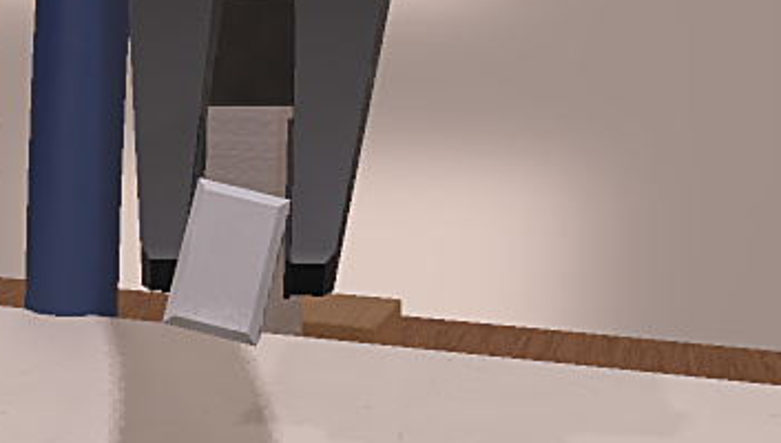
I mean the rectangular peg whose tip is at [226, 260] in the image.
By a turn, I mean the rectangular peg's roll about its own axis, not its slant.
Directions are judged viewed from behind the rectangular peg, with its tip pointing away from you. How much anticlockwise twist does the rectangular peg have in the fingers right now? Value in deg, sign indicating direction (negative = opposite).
12
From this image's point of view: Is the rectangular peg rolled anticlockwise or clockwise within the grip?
clockwise
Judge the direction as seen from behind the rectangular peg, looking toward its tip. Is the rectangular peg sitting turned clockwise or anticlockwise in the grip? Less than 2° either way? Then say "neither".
anticlockwise
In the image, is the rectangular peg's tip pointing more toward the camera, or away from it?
toward
